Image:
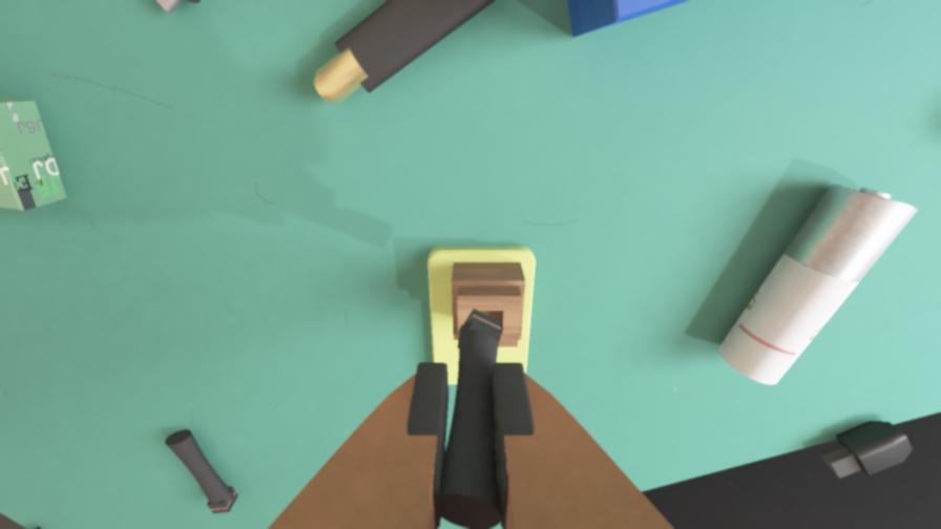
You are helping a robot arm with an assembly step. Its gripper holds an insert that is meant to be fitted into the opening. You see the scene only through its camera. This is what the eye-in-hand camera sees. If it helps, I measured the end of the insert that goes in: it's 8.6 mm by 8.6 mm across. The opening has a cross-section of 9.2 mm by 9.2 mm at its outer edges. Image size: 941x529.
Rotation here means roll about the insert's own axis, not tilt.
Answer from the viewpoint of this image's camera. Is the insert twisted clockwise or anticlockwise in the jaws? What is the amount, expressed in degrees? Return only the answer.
Clockwise, 28 degrees

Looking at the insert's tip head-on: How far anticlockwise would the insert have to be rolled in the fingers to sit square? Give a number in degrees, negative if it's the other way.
-28

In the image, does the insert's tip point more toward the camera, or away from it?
Away
